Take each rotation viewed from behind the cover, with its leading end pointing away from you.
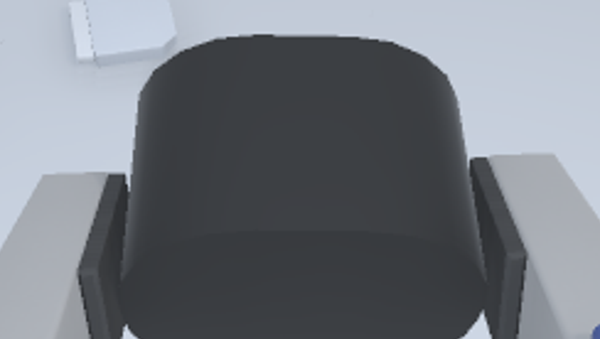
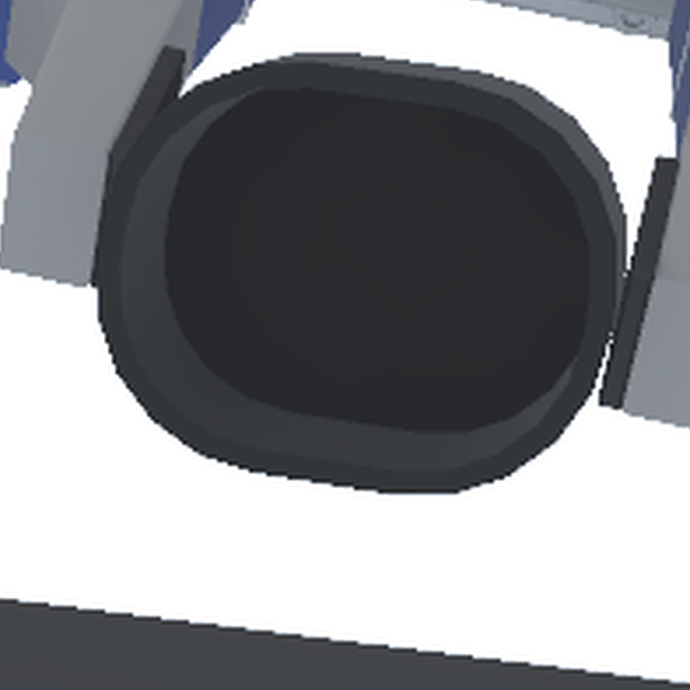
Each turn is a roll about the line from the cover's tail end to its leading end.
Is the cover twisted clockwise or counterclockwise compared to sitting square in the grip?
Clockwise
